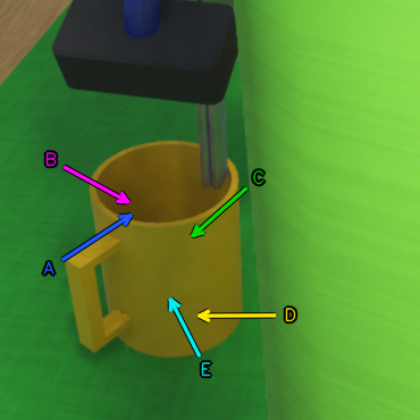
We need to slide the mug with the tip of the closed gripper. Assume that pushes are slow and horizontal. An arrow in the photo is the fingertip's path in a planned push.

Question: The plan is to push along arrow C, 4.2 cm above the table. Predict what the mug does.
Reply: It slides along with almost no turn.
